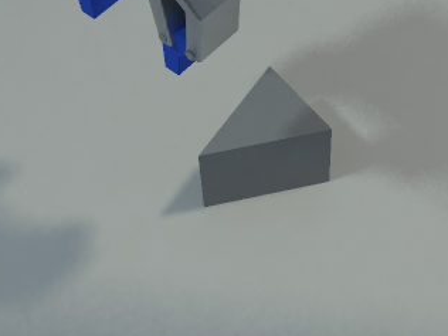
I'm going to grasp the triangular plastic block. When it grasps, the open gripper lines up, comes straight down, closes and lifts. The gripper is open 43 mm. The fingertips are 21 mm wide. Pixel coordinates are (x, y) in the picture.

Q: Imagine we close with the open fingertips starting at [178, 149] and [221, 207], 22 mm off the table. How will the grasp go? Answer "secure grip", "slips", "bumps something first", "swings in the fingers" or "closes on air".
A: secure grip
